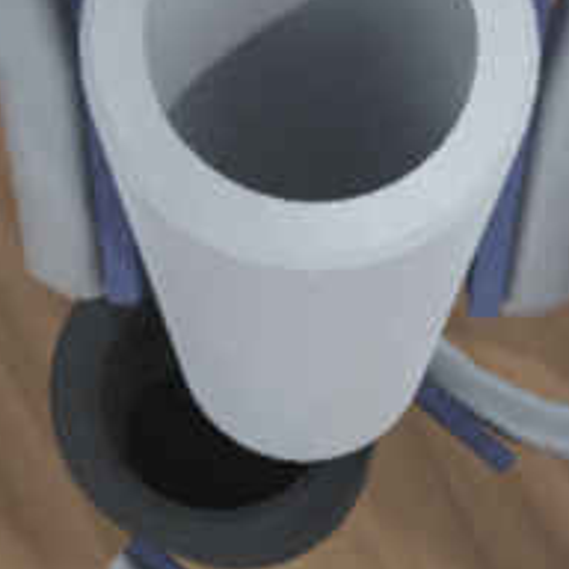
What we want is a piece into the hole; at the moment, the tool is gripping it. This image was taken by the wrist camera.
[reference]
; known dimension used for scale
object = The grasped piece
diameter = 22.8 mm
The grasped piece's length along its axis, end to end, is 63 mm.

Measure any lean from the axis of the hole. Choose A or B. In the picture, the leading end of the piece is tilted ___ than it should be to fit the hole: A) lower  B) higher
A

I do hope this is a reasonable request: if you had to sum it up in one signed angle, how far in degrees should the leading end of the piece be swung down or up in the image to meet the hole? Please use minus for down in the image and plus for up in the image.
+2.4°

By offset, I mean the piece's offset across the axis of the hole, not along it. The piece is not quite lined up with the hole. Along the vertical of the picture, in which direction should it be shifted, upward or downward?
Downward

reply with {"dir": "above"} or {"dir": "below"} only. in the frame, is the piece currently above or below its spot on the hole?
{"dir": "above"}

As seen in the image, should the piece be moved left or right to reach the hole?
Left
